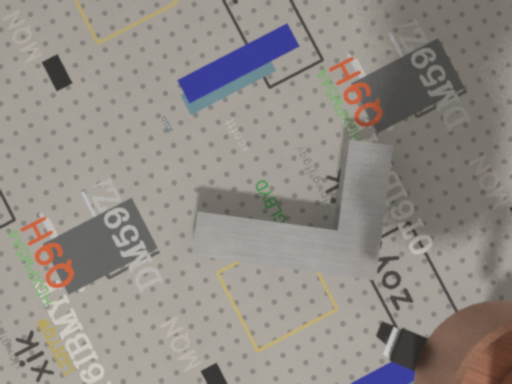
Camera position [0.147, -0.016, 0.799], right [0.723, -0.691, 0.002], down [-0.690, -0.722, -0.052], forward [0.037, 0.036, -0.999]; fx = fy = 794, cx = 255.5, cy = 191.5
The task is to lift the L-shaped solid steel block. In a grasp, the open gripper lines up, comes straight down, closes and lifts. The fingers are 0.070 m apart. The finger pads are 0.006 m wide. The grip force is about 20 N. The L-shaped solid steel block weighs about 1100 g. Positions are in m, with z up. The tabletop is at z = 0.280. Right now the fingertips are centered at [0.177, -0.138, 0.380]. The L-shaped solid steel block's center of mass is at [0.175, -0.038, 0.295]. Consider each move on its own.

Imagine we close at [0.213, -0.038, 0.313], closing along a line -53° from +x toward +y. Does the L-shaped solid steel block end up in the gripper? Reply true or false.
false

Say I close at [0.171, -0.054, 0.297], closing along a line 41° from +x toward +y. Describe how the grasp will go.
It's held firmly, and lifts cleanly.

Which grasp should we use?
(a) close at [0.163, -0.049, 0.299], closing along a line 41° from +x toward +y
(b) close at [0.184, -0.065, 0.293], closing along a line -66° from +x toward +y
(a)
